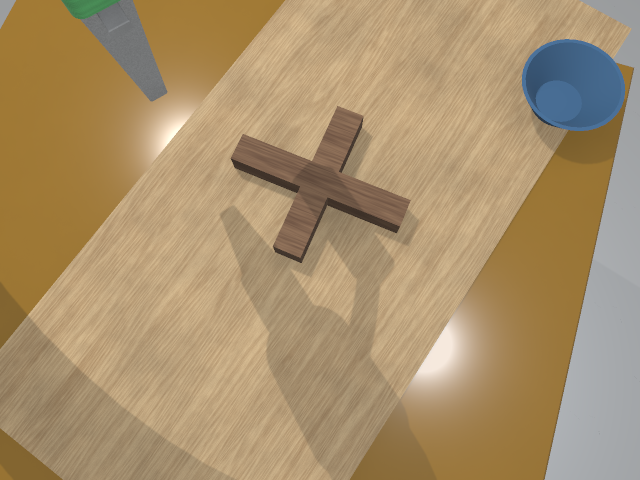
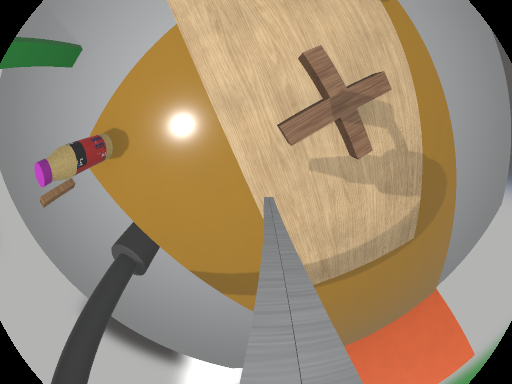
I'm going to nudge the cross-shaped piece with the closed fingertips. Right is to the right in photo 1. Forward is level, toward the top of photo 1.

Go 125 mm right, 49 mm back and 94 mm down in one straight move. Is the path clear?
No
